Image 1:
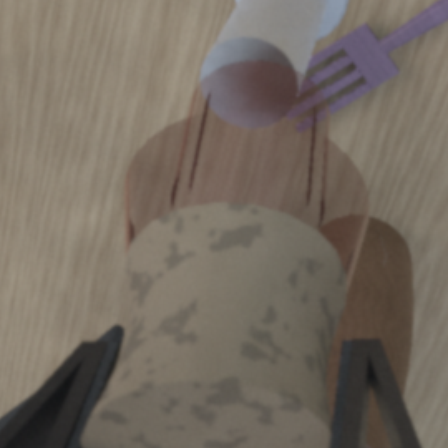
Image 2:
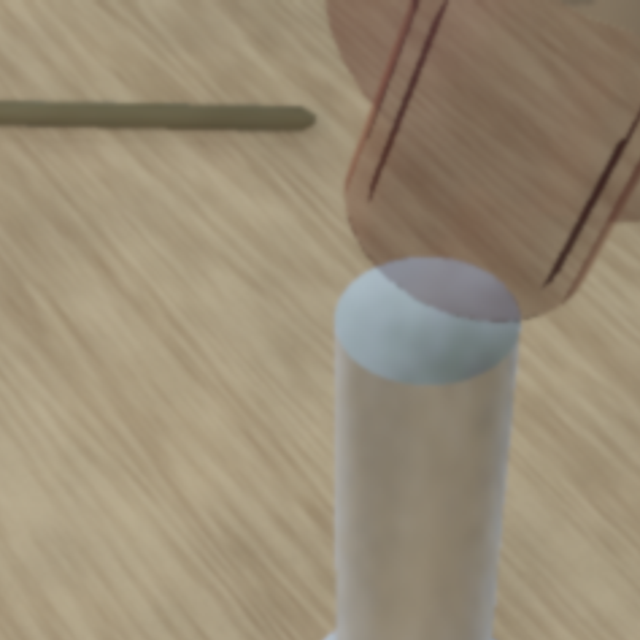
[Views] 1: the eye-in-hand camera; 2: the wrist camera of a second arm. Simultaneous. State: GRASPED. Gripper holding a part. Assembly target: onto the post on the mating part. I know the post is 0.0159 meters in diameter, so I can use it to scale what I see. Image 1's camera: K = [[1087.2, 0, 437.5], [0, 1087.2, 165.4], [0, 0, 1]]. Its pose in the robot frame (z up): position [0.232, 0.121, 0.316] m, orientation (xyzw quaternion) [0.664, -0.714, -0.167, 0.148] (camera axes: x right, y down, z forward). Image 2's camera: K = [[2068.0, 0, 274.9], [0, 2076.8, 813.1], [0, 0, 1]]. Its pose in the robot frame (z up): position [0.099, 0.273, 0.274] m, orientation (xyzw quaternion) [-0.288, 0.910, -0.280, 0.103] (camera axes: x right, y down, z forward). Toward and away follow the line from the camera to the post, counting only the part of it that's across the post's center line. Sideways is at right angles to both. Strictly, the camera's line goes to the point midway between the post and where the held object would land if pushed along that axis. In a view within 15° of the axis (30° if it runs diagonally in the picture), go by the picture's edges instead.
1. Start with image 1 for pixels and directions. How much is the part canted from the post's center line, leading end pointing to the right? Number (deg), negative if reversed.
-9
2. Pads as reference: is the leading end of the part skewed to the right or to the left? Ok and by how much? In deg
2° left
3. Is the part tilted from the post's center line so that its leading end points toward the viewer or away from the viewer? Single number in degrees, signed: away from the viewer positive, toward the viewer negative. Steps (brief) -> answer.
Leading end at [260, 114]
50 mm back along its center line: [224, 381]
If it were straight, that would be at [191, 288]
The difference has a component of 86.6 px away from the viewer
At about 7.04 px/mm, that's 86.6 / 7.04 = 12.3 mm
Its rear end leans asin(12.3 / 50) = 14° that way, so its leading end points toward the viewer
Final answer: -14
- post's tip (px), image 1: [249, 83]
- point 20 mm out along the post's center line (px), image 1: [226, 134]
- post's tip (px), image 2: [427, 319]
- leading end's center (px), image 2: [469, 217]
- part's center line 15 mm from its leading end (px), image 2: [530, 84]
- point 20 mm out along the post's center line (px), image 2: [436, 121]
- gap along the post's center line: 9.4 mm
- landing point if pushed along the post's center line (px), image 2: [464, 306]
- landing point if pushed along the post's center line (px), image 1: [269, 92]
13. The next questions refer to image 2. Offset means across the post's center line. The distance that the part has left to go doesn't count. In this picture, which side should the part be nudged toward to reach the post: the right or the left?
It should be nudged toward the left.
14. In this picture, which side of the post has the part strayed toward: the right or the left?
It has strayed toward the right.
